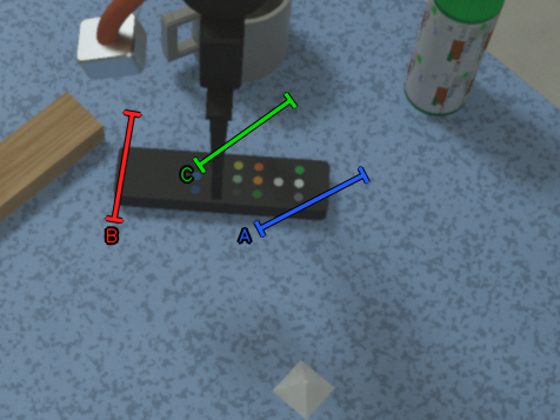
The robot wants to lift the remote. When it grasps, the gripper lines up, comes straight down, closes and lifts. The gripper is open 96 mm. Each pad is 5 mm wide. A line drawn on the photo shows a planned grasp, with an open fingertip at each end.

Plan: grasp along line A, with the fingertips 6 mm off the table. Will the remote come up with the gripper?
No.
